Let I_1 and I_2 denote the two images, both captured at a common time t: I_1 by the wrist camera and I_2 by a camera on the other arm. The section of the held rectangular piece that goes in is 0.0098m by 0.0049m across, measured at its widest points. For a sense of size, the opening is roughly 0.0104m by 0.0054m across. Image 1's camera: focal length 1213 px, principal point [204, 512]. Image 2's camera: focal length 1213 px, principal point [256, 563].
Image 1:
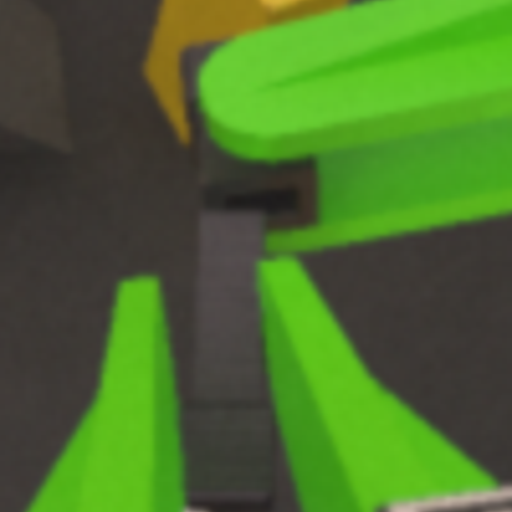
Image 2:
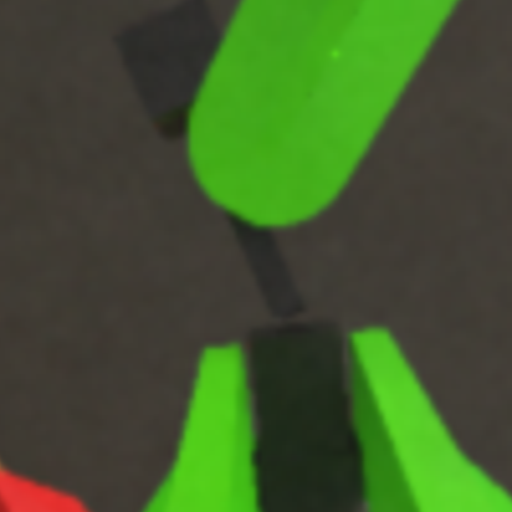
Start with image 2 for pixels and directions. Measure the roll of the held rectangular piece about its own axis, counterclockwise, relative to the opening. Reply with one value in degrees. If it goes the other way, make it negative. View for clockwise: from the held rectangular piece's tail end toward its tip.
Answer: -1
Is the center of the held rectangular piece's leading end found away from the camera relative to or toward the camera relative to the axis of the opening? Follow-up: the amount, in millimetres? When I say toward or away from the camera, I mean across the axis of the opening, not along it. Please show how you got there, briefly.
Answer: Image 2: tip at [290, 315], opening at [293, 328]
Image 1: tip at [233, 218], opening at [262, 206]
Let g be the gap along the axis, d the offset away from image 2's camera, and s the offset to the right in image 2
s ≈ -0.3 mm
In image 2 it looks 2.0 mm out along the axis: 1.0 g + 0.1 d = 2.0
In image 1 it looks -4.7 mm across the axis (right is positive): -1.0 d + 0.05 s = -4.7
Solving: g = 1.5 mm, d = 4.7 mm
So: Away, 4.7 mm
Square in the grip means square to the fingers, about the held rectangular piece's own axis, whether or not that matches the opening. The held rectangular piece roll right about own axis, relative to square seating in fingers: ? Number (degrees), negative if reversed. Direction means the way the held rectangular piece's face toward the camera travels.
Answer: 2
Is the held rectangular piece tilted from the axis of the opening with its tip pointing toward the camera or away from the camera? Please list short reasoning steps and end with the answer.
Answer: If it were straight, the held rectangular piece would be seen about 85° from end-on
It's seen about 93° from end-on
Its tail end leans 93 - 85 = 8° away from the camera, so its tip points toward the camera
So: Toward
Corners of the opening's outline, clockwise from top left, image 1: [227, 198], [294, 189], [296, 214], [230, 222]
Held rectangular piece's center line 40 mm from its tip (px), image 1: [226, 470]
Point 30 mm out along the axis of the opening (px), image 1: [283, 361]
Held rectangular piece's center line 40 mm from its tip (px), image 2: [176, 58]
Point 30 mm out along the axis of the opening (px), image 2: [271, 109]
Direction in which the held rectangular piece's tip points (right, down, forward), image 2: [0.41, 0.90, 0.12]
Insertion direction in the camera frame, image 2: [0.11, 0.95, 0.28]
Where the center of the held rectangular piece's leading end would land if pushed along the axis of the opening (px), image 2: [291, 325]
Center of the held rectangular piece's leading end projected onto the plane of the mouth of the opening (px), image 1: [232, 211]
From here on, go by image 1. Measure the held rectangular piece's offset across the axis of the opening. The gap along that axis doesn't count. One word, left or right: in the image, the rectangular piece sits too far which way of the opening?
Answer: left
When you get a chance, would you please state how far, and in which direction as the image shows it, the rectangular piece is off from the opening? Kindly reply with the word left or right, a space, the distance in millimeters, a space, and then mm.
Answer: left 4.7 mm
